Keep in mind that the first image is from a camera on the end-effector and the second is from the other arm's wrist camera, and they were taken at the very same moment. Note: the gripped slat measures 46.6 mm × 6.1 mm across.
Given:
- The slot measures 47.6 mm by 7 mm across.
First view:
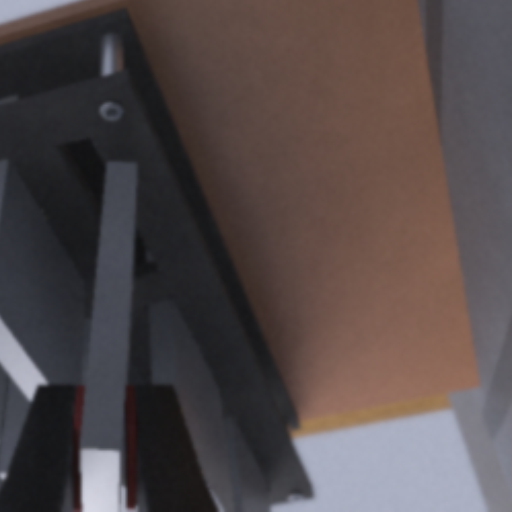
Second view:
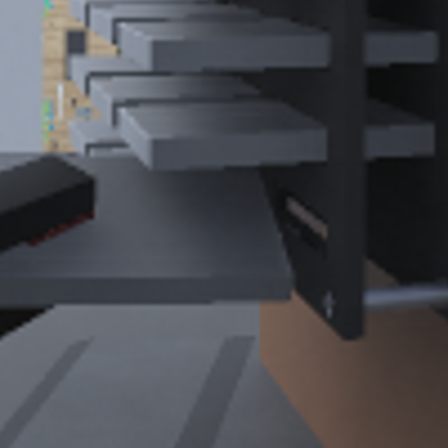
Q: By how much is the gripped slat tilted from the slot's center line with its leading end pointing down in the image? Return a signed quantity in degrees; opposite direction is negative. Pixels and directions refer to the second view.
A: +4.3
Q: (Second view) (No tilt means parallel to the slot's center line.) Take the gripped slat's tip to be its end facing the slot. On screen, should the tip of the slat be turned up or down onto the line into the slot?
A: up
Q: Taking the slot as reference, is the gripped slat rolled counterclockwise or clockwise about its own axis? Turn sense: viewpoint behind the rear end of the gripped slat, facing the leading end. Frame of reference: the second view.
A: clockwise
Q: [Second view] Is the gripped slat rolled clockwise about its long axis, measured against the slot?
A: yes
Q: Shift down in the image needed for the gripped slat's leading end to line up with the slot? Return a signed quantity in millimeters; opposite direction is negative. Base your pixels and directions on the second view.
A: -1.4
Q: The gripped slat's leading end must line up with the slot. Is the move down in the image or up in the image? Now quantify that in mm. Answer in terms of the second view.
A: up, 1.4 mm
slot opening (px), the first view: (112, 214)
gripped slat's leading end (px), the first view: (120, 233)
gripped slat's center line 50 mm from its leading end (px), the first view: (103, 470)
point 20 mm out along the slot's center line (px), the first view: (112, 288)
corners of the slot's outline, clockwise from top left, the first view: (58, 146), (89, 138), (158, 273), (131, 279)
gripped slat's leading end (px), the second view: (271, 225)
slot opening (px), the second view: (297, 216)
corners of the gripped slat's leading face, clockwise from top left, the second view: (255, 157), (294, 275), (290, 302), (251, 180)
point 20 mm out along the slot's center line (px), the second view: (203, 223)
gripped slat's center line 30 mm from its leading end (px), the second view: (127, 224)
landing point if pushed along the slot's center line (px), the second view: (296, 223)
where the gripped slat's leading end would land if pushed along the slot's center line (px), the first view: (120, 215)
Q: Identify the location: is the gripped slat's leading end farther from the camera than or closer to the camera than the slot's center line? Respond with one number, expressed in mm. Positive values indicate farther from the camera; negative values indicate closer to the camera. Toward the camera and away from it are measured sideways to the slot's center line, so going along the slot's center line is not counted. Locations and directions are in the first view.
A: +0.3
